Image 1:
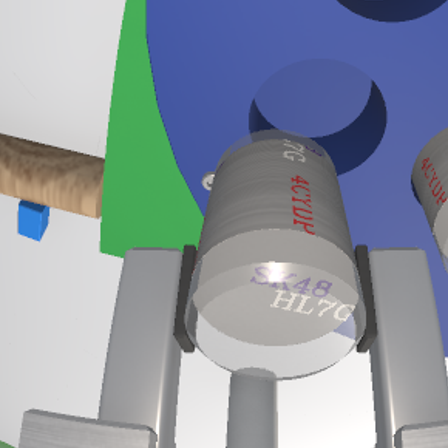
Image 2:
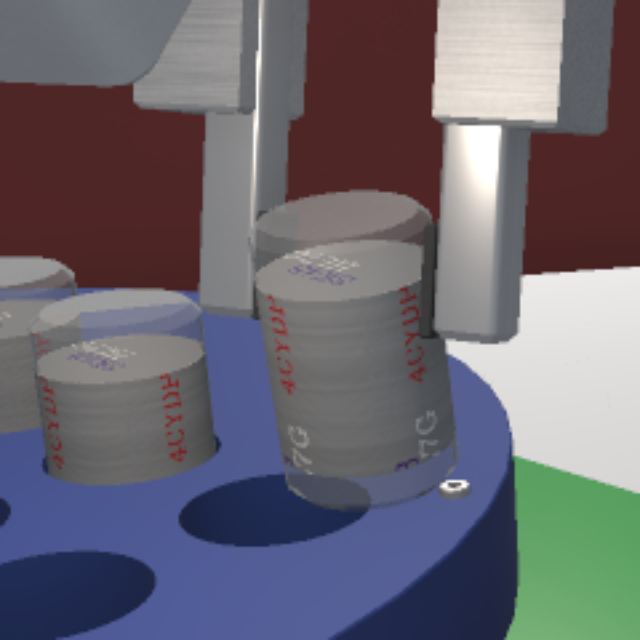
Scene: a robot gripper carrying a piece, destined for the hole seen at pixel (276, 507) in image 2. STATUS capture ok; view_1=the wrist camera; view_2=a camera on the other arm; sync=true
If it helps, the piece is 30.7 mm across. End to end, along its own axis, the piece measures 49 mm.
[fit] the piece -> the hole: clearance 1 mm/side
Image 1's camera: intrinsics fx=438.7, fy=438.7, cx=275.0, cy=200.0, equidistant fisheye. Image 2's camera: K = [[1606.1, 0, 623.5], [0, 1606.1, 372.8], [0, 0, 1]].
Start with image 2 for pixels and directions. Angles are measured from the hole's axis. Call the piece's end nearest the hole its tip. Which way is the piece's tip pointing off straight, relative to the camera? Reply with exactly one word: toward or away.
away

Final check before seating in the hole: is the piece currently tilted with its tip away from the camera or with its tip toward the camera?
It is tilted with its tip 5° away from the camera.

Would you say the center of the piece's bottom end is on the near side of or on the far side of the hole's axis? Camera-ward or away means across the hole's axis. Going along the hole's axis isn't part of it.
far side

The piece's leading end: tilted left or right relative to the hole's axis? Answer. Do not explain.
right

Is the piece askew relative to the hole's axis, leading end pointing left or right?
right
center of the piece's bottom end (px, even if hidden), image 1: [275, 181]
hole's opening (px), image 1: [318, 123]
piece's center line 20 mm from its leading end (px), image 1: [275, 230]
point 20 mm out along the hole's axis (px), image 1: [326, 174]
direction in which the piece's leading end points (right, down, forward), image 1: [0.00, -0.56, 0.83]
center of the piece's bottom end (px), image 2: [373, 475]
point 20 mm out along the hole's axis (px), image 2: [265, 398]
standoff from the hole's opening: 1.5 mm
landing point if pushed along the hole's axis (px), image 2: [374, 483]
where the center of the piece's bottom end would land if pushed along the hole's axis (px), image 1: [275, 177]

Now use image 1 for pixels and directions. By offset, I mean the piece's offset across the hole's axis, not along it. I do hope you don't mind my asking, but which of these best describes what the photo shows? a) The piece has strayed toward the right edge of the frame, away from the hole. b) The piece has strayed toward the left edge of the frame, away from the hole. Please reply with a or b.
b

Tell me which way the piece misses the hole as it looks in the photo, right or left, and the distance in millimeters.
Left, 11.3 millimeters
